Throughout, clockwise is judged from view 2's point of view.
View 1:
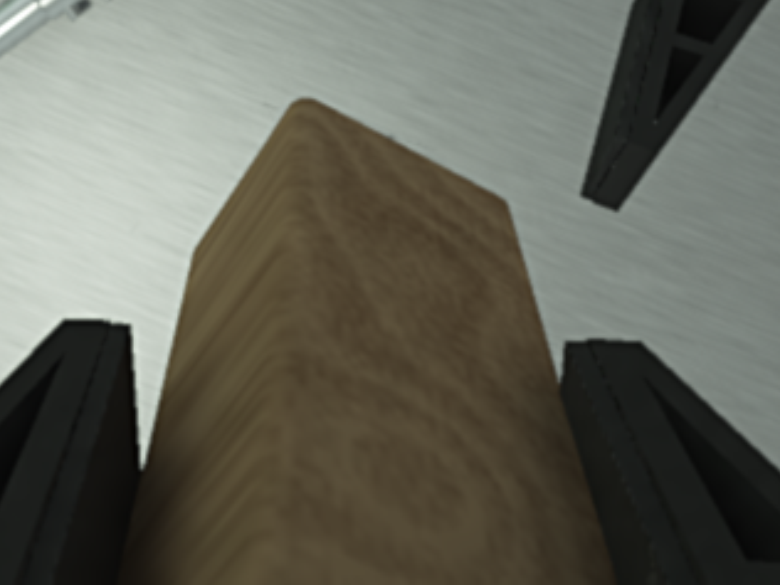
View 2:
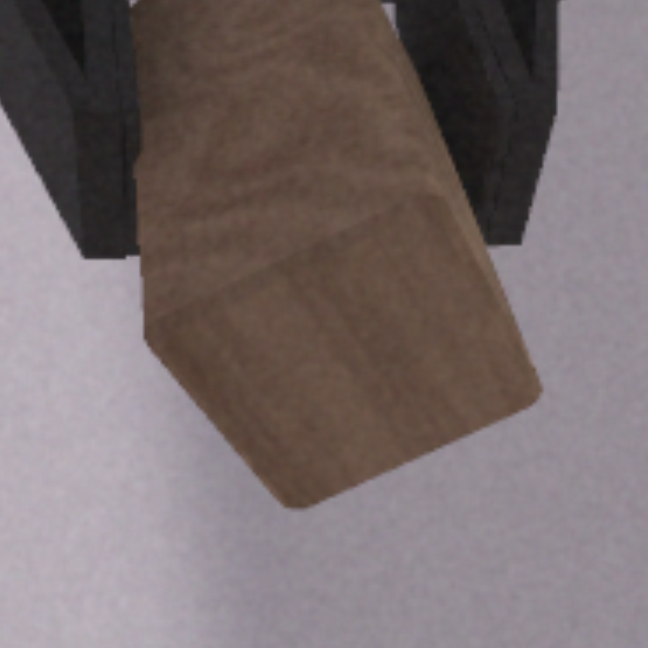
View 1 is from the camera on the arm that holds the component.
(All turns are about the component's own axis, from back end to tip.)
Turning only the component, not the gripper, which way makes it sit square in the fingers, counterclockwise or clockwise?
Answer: clockwise
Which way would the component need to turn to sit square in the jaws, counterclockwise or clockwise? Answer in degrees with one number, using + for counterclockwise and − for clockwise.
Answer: -30
